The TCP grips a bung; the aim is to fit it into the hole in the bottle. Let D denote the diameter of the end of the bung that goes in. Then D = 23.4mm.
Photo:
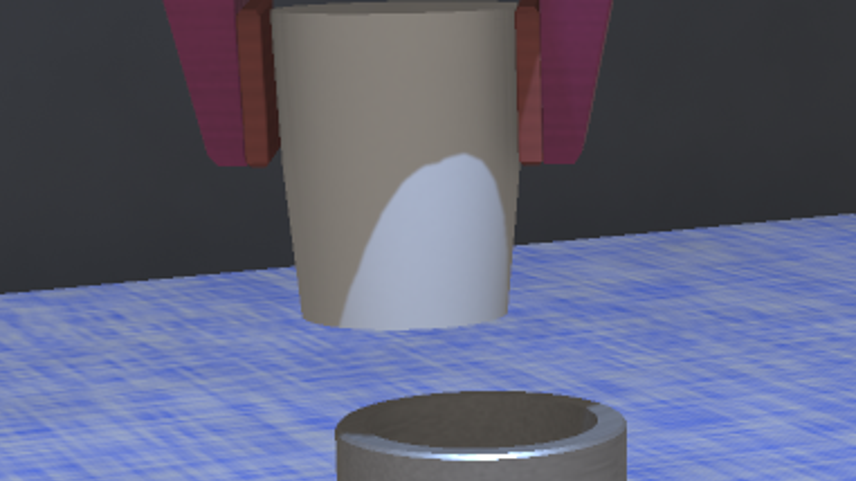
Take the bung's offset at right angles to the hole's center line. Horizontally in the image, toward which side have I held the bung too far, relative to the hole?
The left.
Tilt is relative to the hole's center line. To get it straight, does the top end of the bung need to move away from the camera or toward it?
Toward
